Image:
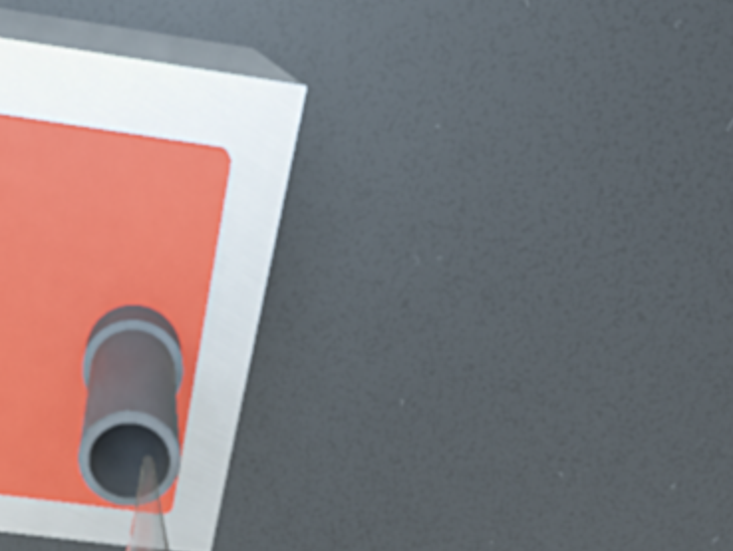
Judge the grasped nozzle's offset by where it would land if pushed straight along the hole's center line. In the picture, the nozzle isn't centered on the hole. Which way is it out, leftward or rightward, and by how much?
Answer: Rightward, 3.6 mm
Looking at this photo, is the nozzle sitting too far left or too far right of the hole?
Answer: It's sitting too far right.
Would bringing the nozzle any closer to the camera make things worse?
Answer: Yes
